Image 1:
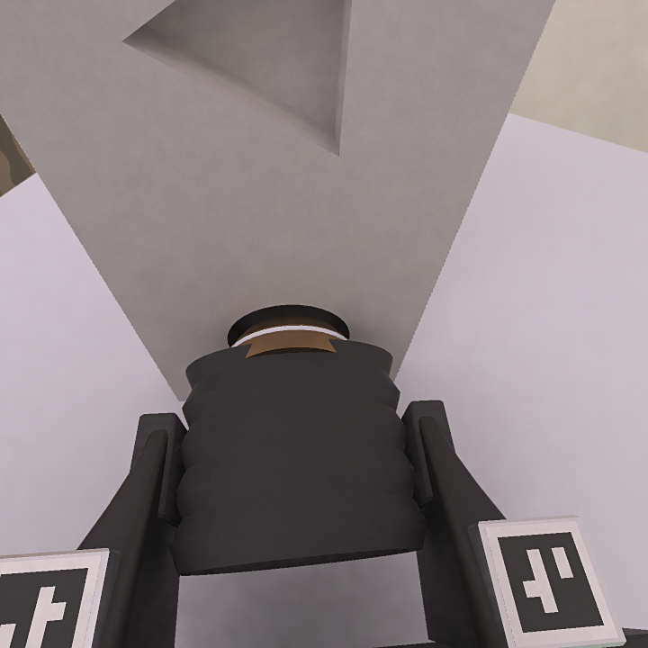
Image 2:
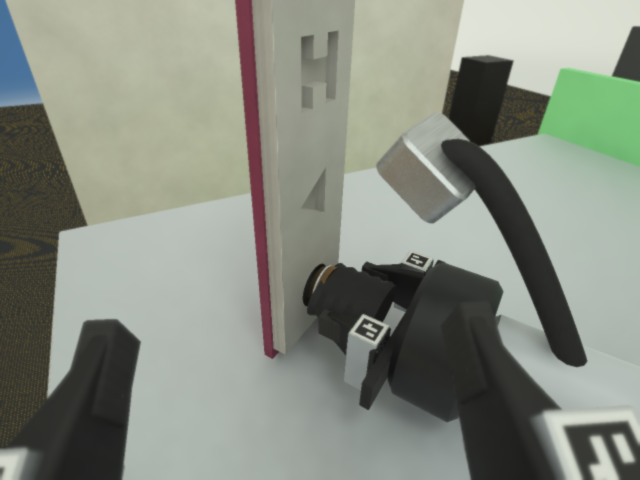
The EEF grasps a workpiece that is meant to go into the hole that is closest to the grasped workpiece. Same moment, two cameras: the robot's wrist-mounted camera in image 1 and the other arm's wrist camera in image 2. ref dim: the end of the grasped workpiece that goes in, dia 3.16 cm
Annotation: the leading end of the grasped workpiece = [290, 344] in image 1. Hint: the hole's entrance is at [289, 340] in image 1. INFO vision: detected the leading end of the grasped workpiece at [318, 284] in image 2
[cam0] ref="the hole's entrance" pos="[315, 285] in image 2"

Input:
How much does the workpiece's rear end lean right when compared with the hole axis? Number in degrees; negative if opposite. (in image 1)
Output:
1
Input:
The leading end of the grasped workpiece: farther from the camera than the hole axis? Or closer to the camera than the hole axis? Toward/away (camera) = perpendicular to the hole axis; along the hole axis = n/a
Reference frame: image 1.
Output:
closer
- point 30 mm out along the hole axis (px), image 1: [293, 455]
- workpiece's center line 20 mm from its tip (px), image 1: [294, 419]
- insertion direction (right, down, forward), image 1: [-0.08, -0.83, 0.55]
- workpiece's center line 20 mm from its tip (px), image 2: [343, 295]
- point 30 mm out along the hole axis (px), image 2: [353, 301]
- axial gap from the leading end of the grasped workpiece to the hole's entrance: 2.1 mm
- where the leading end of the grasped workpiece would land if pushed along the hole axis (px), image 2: [315, 283]
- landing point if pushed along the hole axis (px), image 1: [289, 337]
